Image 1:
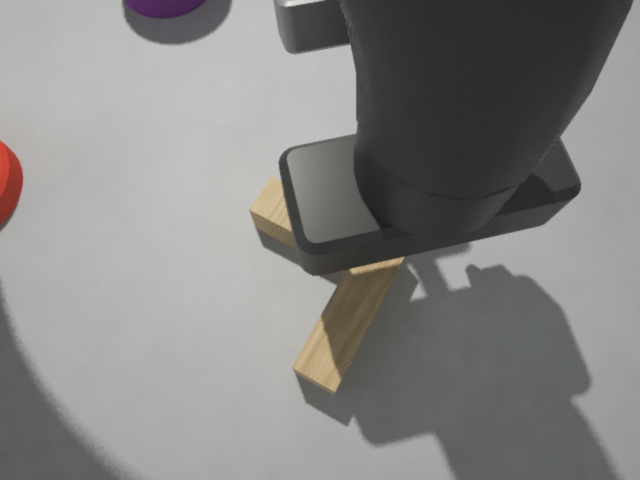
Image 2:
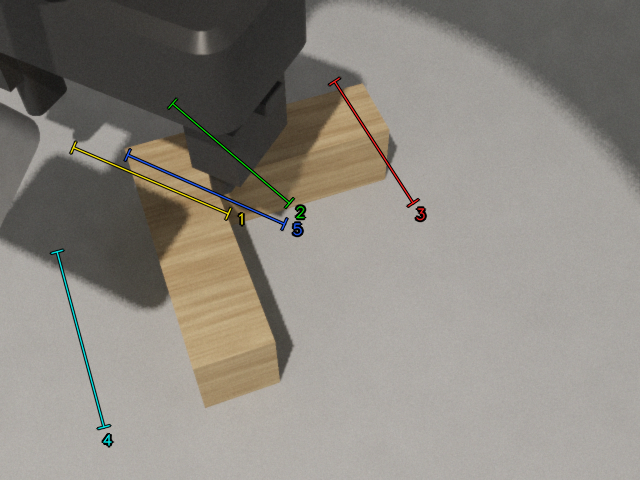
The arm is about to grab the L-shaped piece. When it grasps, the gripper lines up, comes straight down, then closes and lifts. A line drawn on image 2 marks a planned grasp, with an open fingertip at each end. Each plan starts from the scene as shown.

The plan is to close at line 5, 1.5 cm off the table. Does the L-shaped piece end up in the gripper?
Yes.

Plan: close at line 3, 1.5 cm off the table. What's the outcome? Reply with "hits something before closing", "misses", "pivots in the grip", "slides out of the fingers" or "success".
success

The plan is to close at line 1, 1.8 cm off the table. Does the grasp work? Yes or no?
No
